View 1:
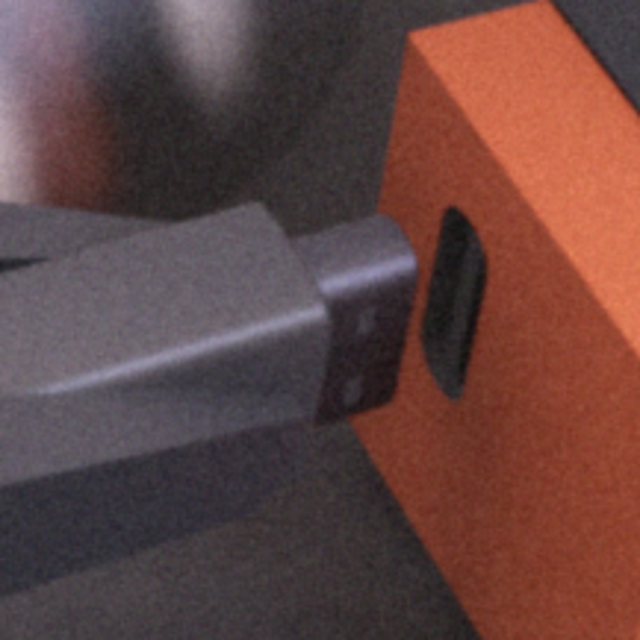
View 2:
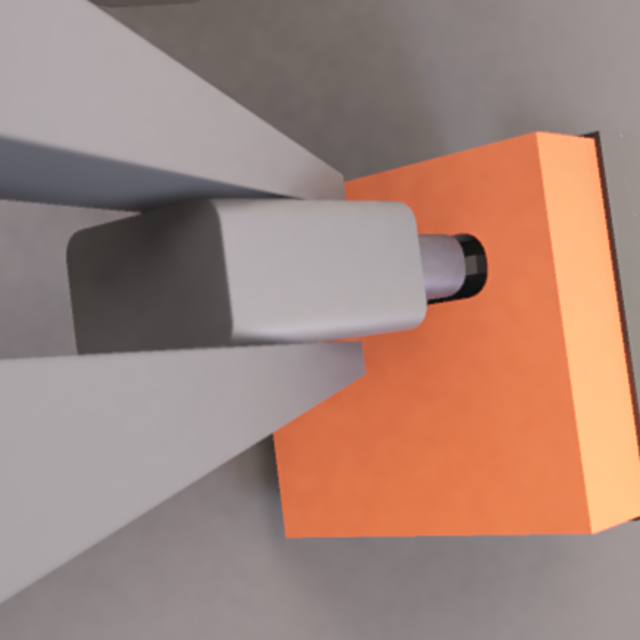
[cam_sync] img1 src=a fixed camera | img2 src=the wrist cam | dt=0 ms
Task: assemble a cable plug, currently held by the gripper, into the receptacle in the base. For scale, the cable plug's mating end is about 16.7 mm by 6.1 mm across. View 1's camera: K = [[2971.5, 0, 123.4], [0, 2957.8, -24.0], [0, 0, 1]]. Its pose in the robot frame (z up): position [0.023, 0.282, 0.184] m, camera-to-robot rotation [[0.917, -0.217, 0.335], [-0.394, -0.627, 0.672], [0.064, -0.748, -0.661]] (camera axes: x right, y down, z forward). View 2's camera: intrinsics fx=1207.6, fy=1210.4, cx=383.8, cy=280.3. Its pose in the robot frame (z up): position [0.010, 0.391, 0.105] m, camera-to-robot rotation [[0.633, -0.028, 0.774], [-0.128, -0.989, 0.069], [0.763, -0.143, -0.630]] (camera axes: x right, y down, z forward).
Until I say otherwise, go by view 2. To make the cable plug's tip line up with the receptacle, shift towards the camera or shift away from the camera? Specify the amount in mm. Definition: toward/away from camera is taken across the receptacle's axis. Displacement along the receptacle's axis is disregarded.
away, 1.5 mm

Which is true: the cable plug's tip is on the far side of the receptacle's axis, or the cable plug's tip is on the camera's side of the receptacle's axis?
camera's side

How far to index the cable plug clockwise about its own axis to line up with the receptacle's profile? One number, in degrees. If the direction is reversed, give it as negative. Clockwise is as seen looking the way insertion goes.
0

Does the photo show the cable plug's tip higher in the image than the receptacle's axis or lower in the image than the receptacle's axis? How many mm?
higher, 0.2 mm

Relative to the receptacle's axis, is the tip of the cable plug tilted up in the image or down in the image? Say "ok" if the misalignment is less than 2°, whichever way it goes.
ok

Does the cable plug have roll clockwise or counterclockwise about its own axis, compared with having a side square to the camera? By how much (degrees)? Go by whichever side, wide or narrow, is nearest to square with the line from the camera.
counterclockwise, 5°
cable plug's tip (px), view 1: (388, 310)
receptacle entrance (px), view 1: (453, 305)
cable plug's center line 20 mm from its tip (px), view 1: (127, 388)
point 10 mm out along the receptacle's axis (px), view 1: (326, 341)
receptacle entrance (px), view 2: (419, 274)
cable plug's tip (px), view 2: (398, 273)
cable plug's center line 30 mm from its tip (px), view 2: (167, 286)
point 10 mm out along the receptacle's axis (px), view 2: (357, 276)
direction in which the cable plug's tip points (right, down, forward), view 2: [0.63, -0.04, 0.77]
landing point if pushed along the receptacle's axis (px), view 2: (431, 271)
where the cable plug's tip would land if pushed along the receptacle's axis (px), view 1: (455, 290)
